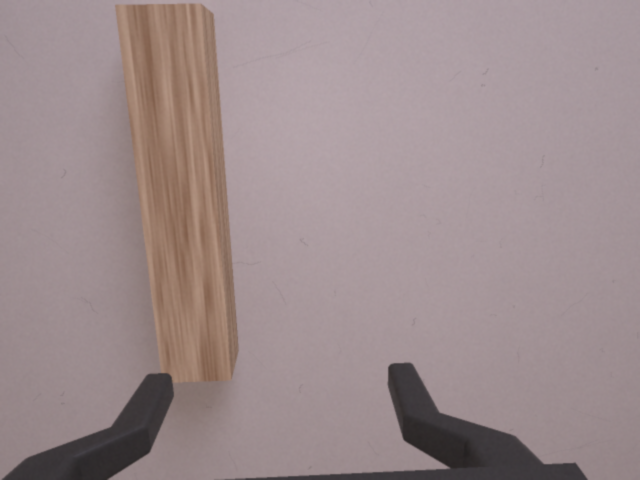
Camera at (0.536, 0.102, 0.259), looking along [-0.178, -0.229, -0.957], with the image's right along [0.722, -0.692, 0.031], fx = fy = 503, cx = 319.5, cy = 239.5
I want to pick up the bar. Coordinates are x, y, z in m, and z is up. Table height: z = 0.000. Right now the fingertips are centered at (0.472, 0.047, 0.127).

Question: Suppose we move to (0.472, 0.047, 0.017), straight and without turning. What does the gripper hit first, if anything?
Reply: The bar
